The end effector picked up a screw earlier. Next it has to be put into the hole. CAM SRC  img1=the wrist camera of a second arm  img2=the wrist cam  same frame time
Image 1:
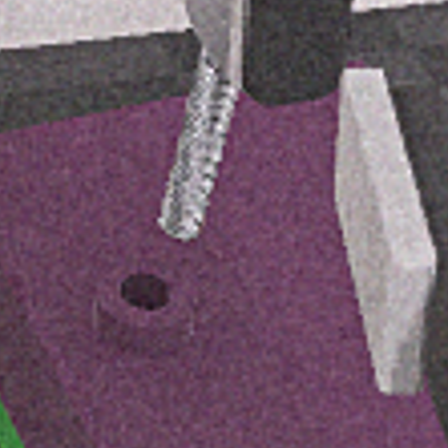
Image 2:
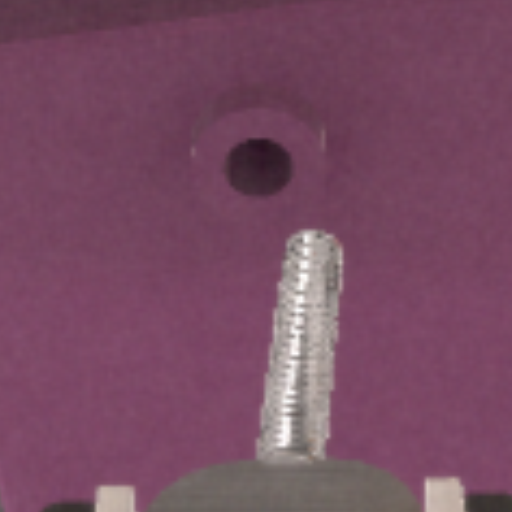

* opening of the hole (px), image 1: x=145, y=291
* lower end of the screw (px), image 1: x=180, y=225
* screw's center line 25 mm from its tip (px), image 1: x=221, y=62
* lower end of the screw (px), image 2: x=314, y=251
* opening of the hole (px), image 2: x=258, y=168
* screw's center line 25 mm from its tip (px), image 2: x=289, y=464
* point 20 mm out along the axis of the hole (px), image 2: x=258, y=304
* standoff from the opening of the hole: 5.0 mm
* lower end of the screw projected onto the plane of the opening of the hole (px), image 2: x=312, y=219
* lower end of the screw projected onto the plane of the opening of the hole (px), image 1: x=176, y=258

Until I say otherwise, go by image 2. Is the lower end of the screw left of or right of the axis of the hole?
right

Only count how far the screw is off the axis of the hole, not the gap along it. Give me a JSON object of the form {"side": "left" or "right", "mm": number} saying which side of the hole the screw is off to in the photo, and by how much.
{"side": "right", "mm": 4.5}

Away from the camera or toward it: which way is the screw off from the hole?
away

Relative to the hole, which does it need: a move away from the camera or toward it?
toward

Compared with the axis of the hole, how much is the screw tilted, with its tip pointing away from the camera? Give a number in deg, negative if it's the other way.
-4

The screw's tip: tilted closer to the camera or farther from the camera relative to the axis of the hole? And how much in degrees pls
closer, 4°
